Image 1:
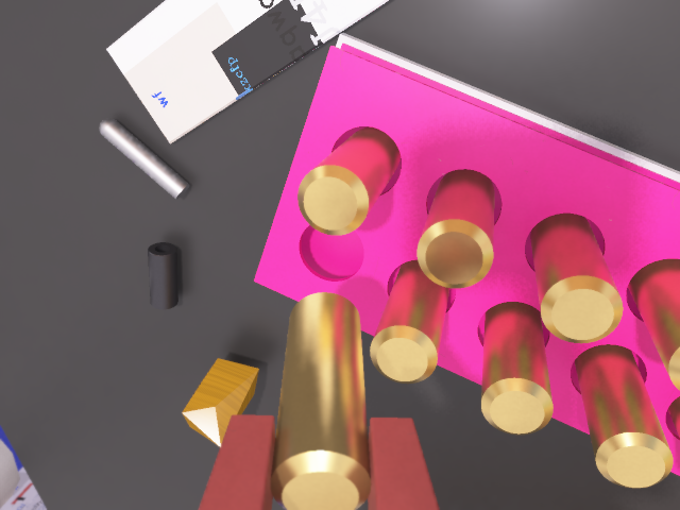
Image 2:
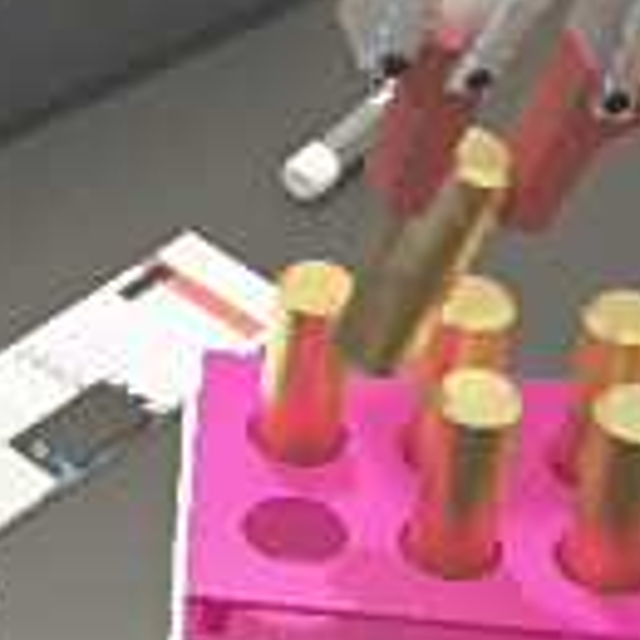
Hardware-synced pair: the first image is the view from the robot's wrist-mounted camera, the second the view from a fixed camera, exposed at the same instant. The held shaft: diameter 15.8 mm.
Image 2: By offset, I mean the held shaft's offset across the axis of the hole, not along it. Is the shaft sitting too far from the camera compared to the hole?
Yes

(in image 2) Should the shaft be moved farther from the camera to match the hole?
No

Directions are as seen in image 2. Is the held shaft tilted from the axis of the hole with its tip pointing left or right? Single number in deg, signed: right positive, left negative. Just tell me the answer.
-16

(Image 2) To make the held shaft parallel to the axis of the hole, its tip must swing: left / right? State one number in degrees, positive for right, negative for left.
+16
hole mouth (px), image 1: (331, 251)
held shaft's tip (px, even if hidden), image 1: (325, 316)
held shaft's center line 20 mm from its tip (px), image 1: (323, 376)
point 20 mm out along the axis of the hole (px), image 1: (310, 280)
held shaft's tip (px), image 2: (366, 356)
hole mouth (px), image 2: (295, 530)
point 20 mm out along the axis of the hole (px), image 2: (307, 444)
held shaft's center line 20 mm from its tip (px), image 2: (412, 271)
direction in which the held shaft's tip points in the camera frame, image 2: [-0.33, 0.73, 0.59]
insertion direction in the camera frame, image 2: [-0.06, 0.80, 0.60]
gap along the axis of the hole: 38.1 mm
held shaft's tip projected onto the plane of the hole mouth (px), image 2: (340, 522)
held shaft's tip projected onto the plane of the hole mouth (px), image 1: (361, 252)

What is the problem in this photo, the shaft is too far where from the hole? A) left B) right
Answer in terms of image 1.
B
